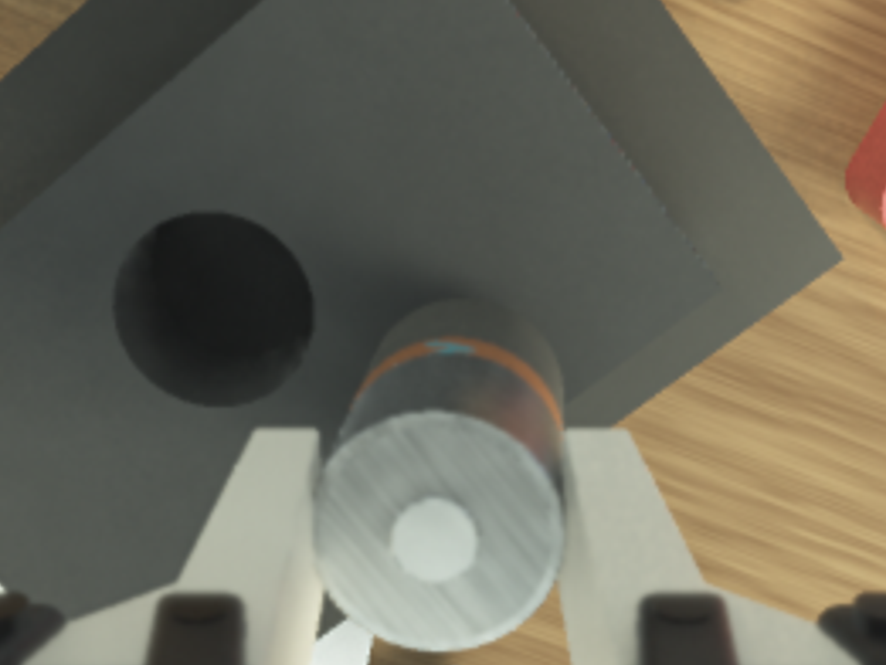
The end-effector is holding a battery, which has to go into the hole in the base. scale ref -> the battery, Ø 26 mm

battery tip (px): (464, 393)
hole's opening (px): (213, 311)
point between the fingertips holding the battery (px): (441, 512)
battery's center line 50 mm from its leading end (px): (435, 537)
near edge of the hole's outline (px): (236, 215)
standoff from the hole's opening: 0.1 cm
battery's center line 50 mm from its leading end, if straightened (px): (465, 549)
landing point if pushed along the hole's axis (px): (464, 391)
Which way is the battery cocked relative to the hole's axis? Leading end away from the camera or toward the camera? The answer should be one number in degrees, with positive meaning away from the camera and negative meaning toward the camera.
+0.4
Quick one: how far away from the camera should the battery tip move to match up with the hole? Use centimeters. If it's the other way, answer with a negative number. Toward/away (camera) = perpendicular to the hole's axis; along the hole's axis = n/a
-0.1
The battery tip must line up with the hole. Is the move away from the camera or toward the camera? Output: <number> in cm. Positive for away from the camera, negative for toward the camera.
-0.1
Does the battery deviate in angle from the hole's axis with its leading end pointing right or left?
right
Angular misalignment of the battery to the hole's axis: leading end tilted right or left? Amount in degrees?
right, 3.8 deg
